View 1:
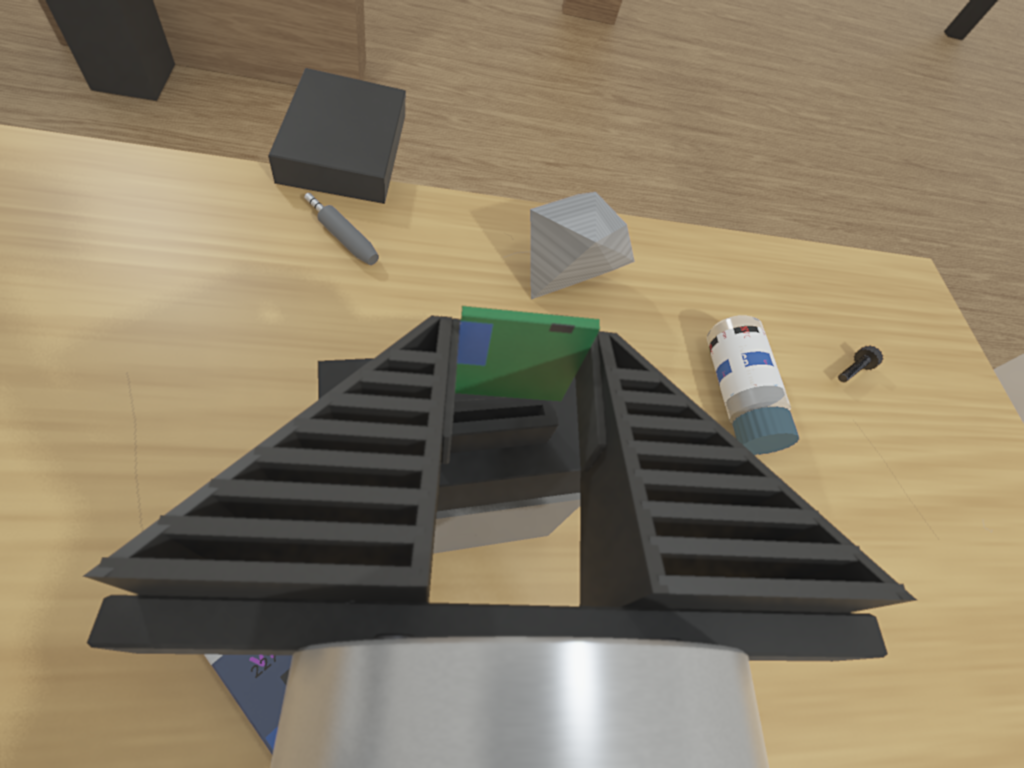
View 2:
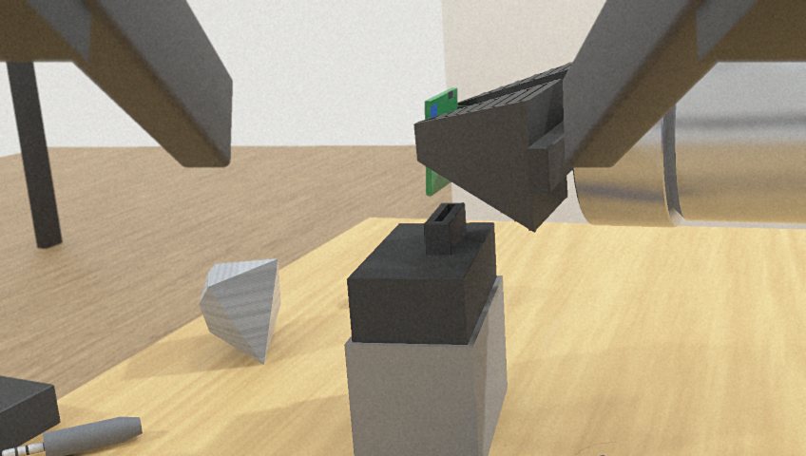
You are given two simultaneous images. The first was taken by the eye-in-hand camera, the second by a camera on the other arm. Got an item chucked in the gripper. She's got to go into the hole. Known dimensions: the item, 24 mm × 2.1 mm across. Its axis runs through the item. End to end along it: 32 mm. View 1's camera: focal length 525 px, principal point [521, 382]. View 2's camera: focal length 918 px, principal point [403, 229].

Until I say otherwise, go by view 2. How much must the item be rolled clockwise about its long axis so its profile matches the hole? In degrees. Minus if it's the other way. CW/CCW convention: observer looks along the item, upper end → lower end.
-11
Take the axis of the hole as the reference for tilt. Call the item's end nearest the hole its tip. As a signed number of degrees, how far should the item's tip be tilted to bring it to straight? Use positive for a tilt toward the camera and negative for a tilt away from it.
+5°
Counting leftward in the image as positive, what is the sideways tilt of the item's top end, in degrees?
-3°
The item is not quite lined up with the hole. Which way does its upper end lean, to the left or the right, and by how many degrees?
To the right, 3°
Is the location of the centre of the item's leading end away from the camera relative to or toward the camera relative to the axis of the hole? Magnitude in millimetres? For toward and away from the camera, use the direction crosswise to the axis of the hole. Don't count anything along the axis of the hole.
away, 1.9 mm
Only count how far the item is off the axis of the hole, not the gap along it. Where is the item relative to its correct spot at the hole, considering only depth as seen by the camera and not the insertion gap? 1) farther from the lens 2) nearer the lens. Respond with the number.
1
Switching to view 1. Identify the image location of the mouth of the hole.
[494, 414]
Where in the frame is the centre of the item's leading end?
[508, 393]
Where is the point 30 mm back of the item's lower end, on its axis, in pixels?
[530, 322]
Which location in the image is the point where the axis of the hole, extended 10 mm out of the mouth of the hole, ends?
[502, 394]
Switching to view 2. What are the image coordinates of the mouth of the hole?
[445, 212]
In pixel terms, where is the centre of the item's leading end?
[442, 186]
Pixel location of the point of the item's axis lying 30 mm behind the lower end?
[441, 99]
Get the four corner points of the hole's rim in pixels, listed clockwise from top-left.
[447, 204], [455, 204], [442, 221], [433, 221]
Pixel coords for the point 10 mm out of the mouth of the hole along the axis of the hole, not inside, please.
[443, 183]
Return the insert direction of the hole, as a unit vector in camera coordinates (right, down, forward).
[0.07, 0.97, 0.24]
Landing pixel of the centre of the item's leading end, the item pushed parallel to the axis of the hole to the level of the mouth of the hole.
[443, 211]
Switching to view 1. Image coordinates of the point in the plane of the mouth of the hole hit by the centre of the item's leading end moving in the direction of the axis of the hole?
[501, 410]
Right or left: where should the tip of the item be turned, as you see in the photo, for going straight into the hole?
left
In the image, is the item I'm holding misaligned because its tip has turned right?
Yes
